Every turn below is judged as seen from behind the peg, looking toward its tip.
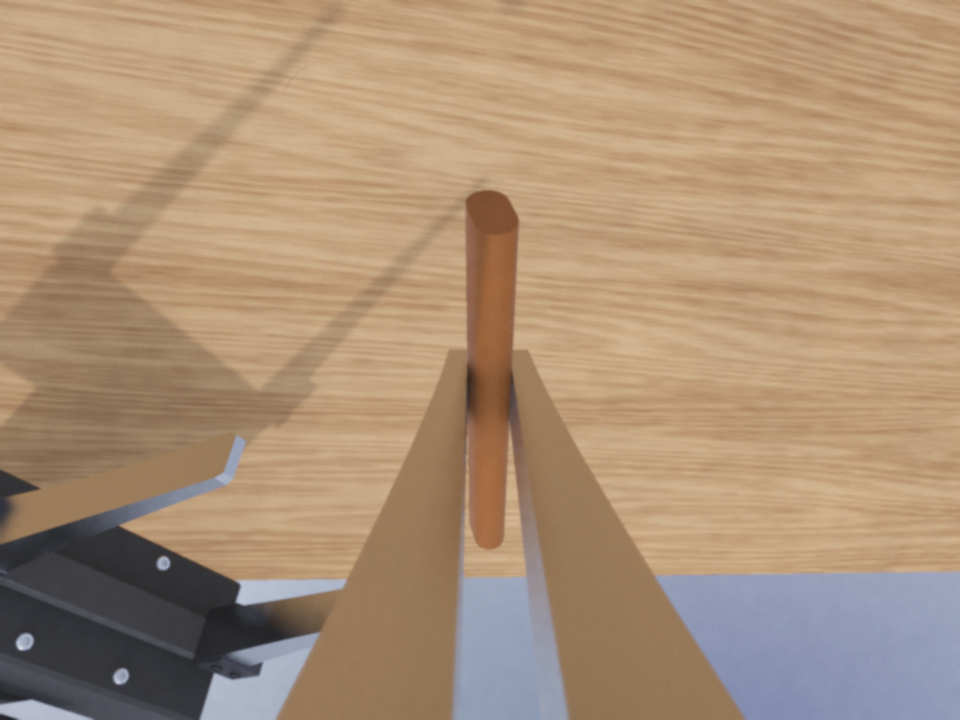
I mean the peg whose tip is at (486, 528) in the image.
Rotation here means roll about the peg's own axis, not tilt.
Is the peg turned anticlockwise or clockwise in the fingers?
Anticlockwise
